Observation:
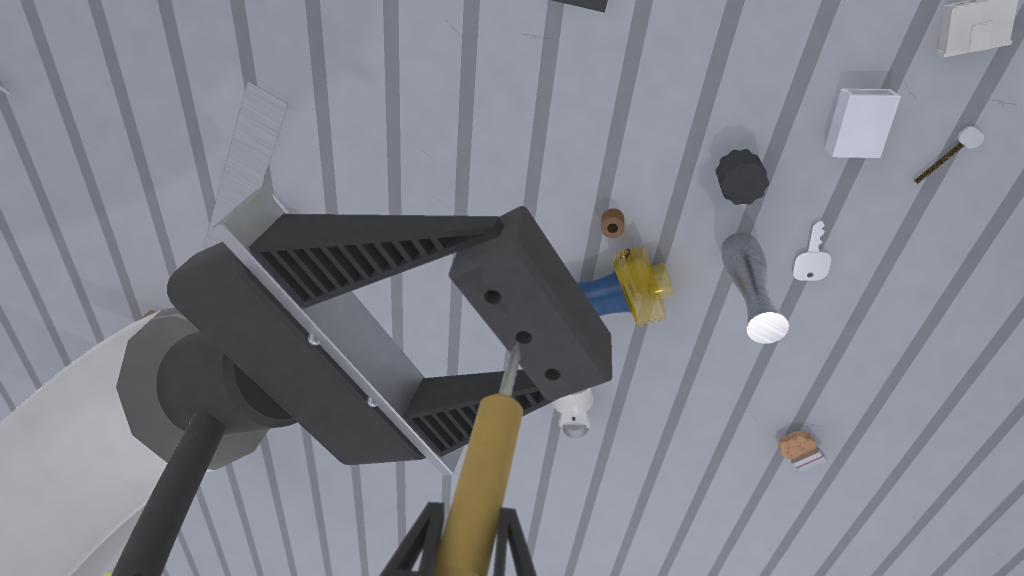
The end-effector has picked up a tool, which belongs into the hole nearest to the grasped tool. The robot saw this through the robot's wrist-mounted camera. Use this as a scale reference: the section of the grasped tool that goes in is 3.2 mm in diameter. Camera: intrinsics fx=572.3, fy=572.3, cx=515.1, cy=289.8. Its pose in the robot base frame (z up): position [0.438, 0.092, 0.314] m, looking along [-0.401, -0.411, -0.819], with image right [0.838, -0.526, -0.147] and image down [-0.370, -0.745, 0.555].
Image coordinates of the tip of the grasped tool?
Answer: [518, 342]
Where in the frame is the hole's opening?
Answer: [523, 337]
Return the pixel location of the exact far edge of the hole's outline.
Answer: [522, 344]
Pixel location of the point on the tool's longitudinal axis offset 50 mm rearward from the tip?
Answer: [475, 512]
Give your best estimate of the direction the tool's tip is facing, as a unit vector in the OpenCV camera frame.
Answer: [0.19, -0.68, 0.71]
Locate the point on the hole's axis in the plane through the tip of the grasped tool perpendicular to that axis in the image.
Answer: [521, 351]
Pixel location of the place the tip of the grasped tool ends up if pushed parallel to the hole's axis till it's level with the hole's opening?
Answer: [520, 328]
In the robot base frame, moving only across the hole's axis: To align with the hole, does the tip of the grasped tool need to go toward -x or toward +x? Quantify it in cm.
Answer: -x, 0.09 cm
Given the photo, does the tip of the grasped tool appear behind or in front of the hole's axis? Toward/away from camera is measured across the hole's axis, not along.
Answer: In front
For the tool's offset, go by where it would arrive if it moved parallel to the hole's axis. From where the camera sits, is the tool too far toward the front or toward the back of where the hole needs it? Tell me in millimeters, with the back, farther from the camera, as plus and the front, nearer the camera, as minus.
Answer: -3.1 mm
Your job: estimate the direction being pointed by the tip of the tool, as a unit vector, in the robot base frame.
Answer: [0.13, 0.11, -0.99]
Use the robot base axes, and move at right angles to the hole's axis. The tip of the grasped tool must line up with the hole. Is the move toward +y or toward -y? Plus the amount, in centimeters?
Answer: -y, 0.33 cm
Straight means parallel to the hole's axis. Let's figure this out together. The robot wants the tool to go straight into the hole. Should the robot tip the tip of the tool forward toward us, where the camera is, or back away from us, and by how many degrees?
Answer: Back away from us, 8 degrees.
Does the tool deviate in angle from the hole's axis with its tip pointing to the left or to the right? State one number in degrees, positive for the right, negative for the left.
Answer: 3
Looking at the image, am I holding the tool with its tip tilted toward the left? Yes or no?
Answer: No
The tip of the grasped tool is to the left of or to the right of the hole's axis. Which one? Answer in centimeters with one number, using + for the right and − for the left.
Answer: -0.14
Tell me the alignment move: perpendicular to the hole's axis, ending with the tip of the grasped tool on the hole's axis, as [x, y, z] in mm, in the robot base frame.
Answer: [-0.9, -3.3, -0.1]
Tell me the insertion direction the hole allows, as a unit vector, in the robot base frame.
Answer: [-0.01, 0.04, -1.00]
